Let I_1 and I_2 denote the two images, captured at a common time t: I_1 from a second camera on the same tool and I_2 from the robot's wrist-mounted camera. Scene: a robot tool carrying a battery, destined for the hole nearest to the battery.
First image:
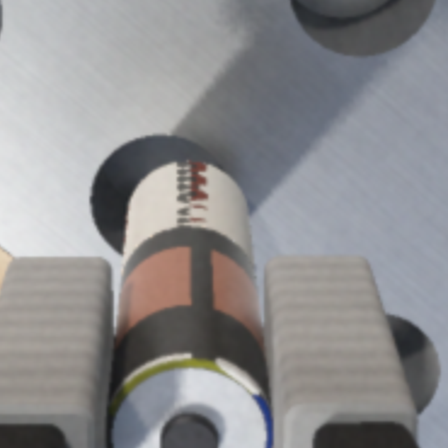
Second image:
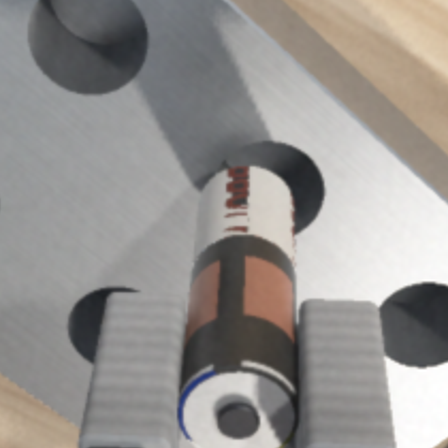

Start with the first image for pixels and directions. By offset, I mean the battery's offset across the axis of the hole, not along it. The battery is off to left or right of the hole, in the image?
Right
